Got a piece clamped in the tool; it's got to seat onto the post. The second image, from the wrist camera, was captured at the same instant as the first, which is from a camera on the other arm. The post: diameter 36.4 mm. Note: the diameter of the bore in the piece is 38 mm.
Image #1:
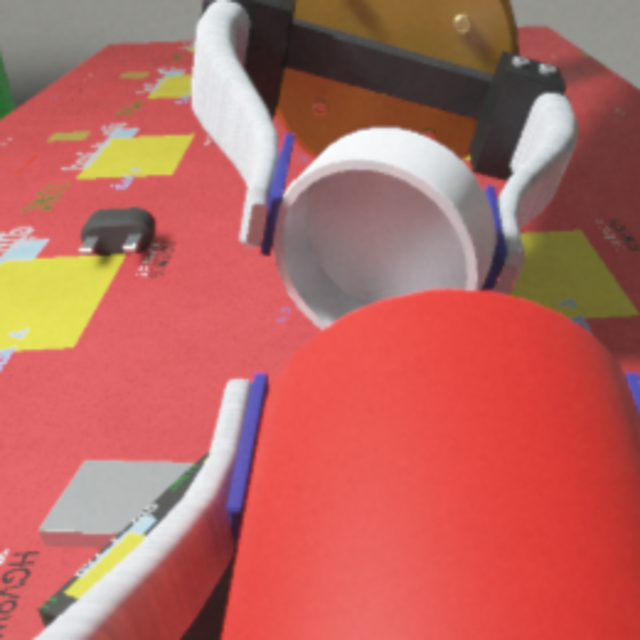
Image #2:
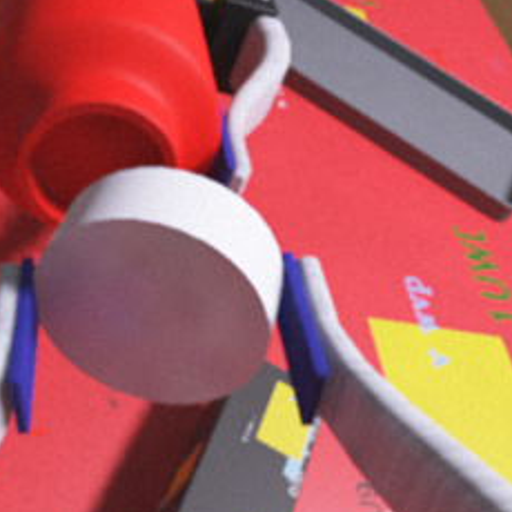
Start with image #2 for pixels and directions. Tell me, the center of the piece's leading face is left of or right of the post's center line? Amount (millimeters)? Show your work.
Leading end at [168, 266], post at [97, 175]
Gap along the axis ≈ 30.0 mm
Pushed straight on, it lands at [158, 176]
Its miss has a component of 61.1 px right
Scale that way ≈ 4.63 px/mm
Offset = 61.1 / 4.63 = 13.2 mm
Final answer: 13.2 mm right
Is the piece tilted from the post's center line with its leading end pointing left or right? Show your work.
Leading end at [168, 266]
10 mm back along its center line: [154, 301]
If it were straight, that would be at [171, 303]
The difference has a component of 17.1 px left
At about 5.65 px/mm, that's 17.1 / 5.65 = 3.0 mm
Its rear end leans asin(3.0 / 10) = 17° that way, so its leading end points right
Final answer: right
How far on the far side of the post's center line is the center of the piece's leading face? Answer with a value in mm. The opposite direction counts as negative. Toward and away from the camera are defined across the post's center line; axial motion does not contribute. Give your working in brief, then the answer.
Image #2: leading end at [168, 266], post at [97, 175]
Image #1: leading end at [372, 264], post at [443, 376]
Let g be the gap along the axis, d the offset away from image #2's camera, and s the offset to the right in image #2
s ≈ 13.2 mm
In image #2 it looks 16.4 mm out along the axis: 0.55 g + 0.83 d - 0.06 s = 16.4
In image #1 it looks 22.6 mm out along the axis: 0.64 g - 0.71 d + 0.29 s = 22.6
Solving: g = 30.1 mm, d = 0.7 mm
Final answer: 0.7
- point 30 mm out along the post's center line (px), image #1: [437, 278]
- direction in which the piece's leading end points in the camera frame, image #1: [-0.30, 0.60, -0.74]
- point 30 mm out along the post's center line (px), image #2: [97, 266]
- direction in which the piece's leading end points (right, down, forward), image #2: [0.27, -0.65, 0.71]
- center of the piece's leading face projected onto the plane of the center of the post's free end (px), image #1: [367, 361]
